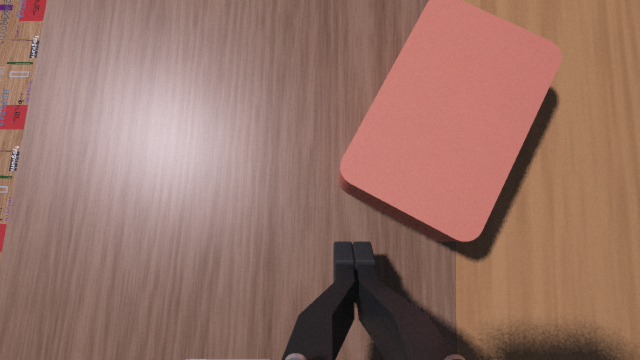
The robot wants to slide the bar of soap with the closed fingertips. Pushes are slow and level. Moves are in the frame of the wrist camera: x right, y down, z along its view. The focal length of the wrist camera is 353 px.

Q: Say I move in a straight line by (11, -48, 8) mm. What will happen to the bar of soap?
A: It slides, and turns clockwise by about 20° (seen from above).
